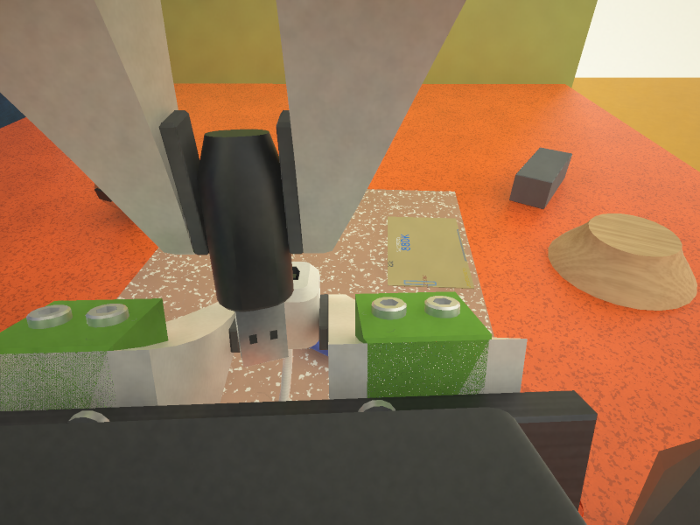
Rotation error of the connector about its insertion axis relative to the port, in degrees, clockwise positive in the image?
-20

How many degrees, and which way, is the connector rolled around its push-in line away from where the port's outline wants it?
20° counterclockwise.

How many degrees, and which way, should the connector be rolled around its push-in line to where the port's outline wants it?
20° clockwise.

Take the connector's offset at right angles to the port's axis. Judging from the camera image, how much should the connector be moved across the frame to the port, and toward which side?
6 mm toward the right

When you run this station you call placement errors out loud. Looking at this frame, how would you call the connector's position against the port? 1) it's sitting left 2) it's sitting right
1

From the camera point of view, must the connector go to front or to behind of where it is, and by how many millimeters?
To behind, 31 mm

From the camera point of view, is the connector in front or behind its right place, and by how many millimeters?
In front, 31 mm
